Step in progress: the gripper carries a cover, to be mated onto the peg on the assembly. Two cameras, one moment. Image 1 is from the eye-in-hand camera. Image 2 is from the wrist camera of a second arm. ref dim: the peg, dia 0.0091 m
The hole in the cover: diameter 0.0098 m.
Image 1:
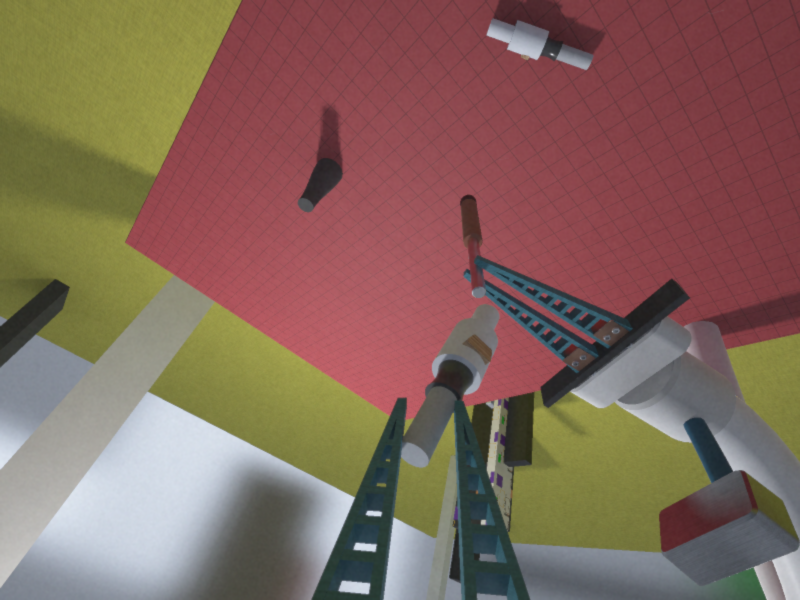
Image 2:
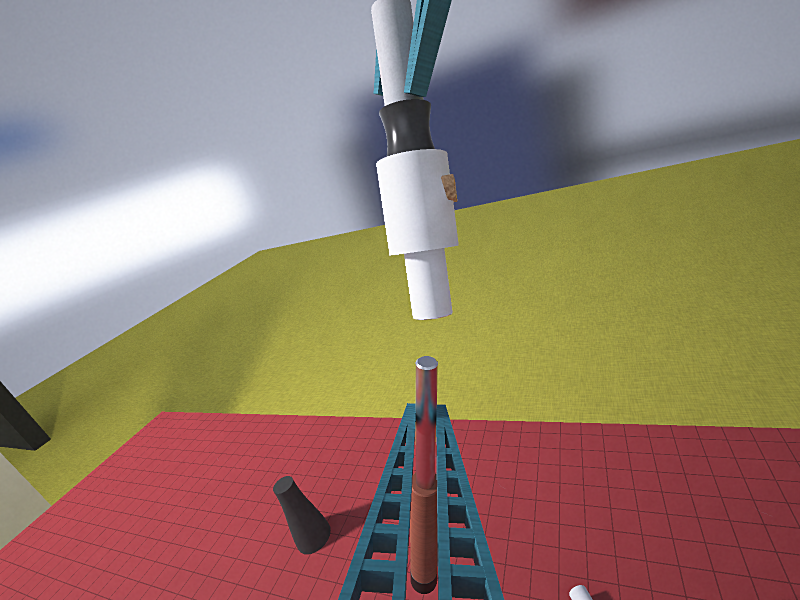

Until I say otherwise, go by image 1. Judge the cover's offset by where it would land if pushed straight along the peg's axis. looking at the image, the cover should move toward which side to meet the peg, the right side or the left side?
the left side
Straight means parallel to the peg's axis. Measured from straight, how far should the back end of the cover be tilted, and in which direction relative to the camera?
7°, away from the camera
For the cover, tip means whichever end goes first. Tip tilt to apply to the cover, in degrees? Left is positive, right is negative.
+20°
